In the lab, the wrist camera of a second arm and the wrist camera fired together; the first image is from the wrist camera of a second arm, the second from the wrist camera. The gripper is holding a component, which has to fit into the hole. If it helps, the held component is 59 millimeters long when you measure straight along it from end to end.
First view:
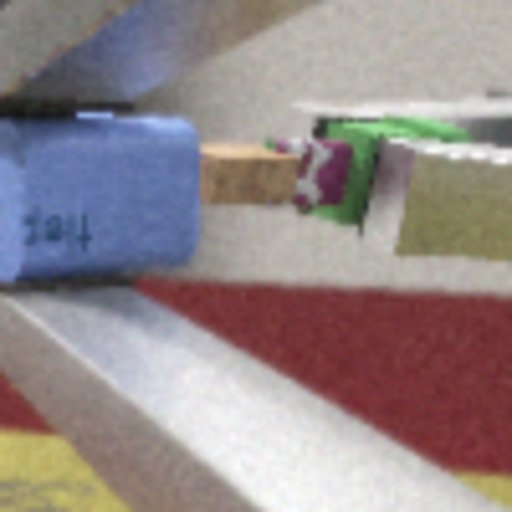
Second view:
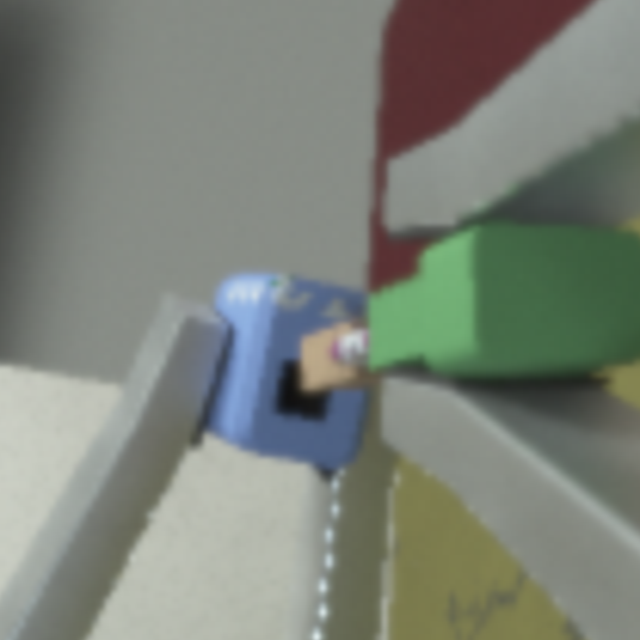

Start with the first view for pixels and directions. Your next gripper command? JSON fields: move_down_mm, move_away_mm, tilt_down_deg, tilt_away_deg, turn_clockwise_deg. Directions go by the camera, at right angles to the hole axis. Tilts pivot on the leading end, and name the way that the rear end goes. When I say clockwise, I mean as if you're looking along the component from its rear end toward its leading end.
{"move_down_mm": 0.8, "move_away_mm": -3.6, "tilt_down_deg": 0, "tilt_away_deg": -9, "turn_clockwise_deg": 11}
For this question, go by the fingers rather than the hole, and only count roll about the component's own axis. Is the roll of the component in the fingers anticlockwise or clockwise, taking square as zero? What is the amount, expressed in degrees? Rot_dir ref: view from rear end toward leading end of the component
Hard to tell from this view: somewhere between 16° clockwise and 13° anticlockwise. I'd look again from closer, or from another side.
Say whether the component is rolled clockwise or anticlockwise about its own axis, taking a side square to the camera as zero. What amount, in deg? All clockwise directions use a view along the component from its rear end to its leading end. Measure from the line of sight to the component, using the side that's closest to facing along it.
Unclear from this view: somewhere between 1° anticlockwise and 36° anticlockwise. A closer look or another angle would help.
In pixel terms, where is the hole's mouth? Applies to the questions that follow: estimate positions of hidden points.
[159, 182]
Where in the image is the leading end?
[197, 174]
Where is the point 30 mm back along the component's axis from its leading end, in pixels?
[331, 173]
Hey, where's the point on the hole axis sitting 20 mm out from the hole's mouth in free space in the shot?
[280, 179]
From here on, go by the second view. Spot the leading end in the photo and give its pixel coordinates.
[327, 364]
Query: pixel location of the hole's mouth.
[304, 390]
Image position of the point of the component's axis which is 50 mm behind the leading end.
[517, 308]
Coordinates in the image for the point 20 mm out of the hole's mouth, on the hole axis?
[352, 403]
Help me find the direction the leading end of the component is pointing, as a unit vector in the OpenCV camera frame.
[-0.31, 0.04, 0.95]
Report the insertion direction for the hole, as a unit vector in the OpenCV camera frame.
[-0.26, -0.12, 0.96]
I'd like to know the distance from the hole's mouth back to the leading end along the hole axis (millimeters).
9 mm
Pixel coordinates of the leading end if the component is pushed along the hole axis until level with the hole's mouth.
[306, 360]
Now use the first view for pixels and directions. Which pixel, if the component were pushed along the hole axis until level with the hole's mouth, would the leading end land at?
[140, 176]
